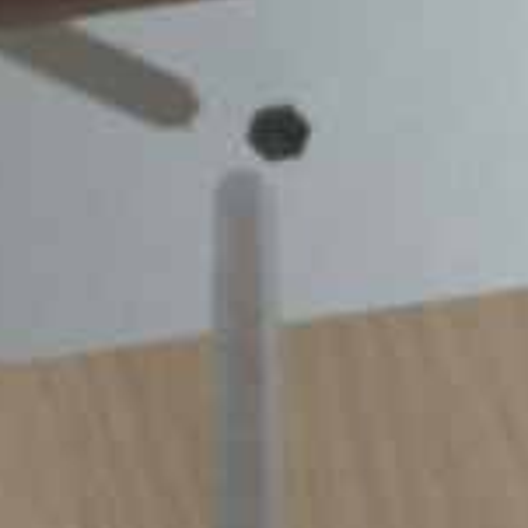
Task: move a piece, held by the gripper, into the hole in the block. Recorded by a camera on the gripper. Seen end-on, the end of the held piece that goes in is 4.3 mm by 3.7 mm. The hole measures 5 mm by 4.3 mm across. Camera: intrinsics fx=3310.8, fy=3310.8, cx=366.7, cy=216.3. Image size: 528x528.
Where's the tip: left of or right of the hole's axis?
left
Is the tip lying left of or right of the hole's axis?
left
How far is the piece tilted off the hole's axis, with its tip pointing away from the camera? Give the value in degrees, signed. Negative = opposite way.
-1
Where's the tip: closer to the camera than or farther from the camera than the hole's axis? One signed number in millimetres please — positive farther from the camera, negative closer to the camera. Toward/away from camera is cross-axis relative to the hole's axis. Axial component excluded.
0.7
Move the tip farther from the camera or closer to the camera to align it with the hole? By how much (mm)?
0.7 mm closer
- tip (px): (244, 192)
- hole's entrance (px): (278, 133)
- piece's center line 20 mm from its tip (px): (245, 327)
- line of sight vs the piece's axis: 25°
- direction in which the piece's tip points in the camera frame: [-0.04, -0.43, 0.90]
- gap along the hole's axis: 9.1 mm
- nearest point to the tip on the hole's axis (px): (276, 185)
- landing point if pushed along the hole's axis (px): (248, 140)
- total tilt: 2°
